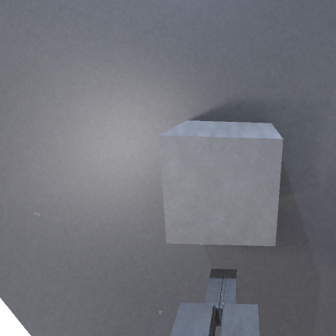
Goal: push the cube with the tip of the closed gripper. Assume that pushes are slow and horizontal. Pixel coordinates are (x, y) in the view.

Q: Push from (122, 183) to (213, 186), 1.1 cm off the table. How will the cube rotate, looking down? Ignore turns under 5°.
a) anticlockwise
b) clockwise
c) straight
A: a
